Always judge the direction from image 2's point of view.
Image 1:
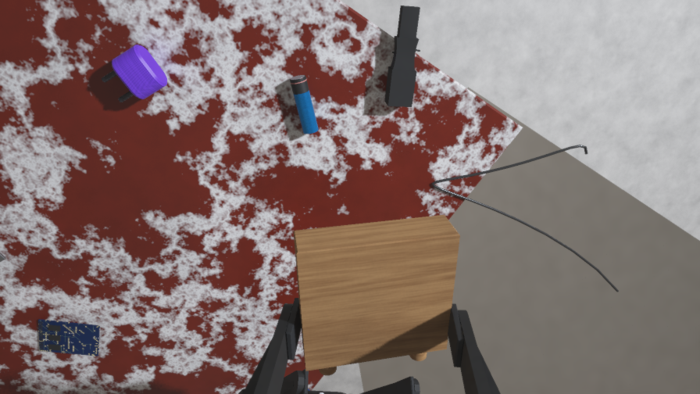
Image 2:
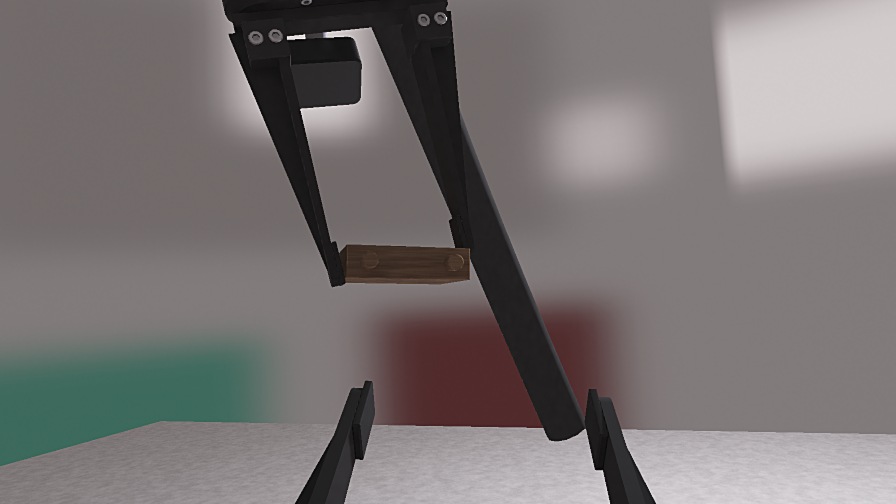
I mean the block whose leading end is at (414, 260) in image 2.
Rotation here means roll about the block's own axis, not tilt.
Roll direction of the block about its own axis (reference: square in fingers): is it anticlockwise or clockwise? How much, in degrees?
14° clockwise
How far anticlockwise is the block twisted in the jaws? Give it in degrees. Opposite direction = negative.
-14
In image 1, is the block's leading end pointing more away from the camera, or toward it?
away
